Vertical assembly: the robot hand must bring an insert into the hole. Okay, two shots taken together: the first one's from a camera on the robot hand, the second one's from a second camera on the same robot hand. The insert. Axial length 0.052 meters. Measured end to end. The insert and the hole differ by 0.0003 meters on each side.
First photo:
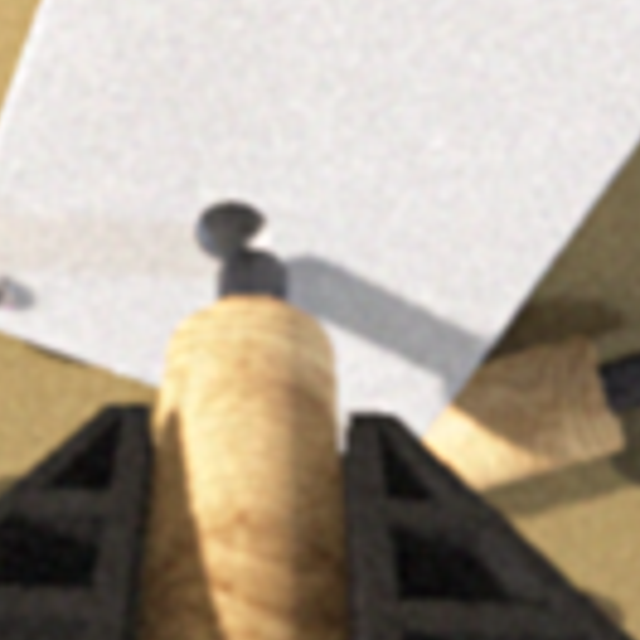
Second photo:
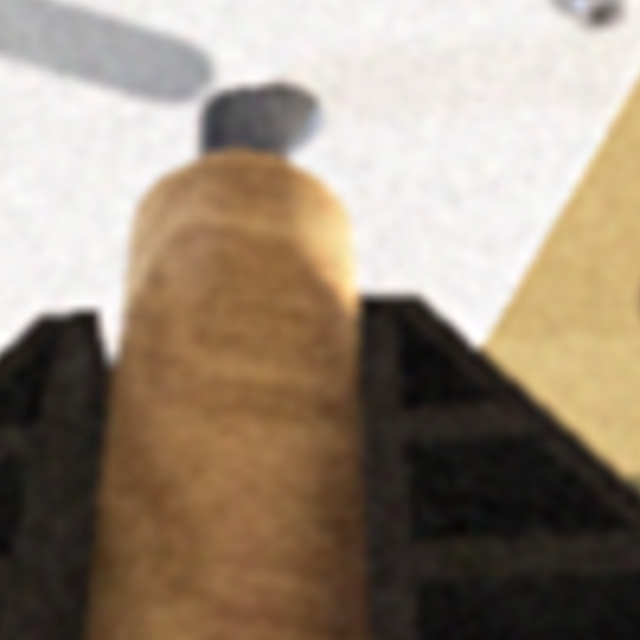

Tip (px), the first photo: (253, 273)
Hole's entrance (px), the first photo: (232, 232)
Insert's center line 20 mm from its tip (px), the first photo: (249, 424)
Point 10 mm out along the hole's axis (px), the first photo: (226, 296)
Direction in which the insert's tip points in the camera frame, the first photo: [0.04, -0.63, 0.78]
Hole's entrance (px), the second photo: (275, 119)
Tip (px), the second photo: (244, 120)
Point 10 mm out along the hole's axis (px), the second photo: (280, 213)
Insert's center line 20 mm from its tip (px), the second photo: (239, 320)
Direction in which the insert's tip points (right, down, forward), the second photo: [0.04, -0.63, 0.78]
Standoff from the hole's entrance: 2.8 mm
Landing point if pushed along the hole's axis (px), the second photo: (243, 95)
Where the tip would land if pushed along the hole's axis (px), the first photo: (254, 256)
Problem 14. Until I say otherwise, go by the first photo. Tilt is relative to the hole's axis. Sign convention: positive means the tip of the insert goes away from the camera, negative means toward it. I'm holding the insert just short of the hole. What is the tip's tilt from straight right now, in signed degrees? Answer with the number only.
-2
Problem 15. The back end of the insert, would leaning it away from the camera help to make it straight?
No
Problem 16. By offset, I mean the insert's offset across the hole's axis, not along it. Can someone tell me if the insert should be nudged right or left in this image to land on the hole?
It should be nudged left.
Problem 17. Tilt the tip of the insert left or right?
Right
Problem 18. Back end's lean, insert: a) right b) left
a
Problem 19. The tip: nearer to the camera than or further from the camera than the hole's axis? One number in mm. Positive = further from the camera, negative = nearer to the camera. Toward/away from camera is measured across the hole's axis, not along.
+2.5
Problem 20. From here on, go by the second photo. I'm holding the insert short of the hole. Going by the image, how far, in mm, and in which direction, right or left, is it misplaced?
2.3 mm, left
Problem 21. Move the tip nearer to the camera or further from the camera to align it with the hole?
Further
